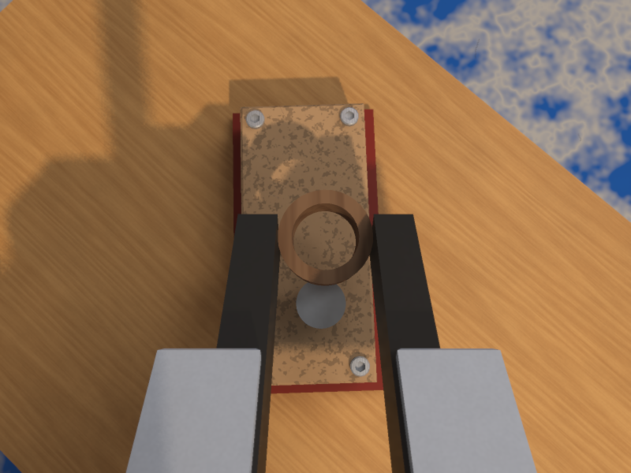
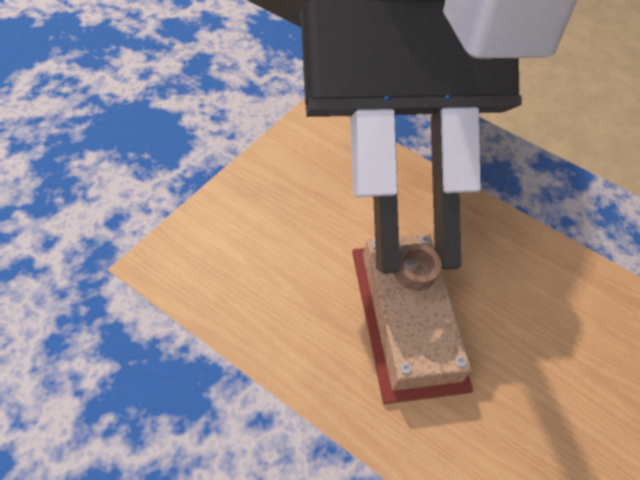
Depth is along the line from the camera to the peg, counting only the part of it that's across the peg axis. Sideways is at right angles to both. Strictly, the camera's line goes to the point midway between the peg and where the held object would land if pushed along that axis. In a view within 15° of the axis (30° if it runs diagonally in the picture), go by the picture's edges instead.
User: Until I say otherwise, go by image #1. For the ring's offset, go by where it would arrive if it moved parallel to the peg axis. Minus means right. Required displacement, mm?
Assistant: 1.0 mm
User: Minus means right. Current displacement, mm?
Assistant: -1.0 mm
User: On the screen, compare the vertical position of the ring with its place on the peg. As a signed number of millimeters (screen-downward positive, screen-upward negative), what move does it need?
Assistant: +17.4 mm
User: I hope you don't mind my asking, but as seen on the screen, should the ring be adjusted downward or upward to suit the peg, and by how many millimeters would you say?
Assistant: Downward, 17.4 mm
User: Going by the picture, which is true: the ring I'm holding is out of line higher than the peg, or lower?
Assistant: higher
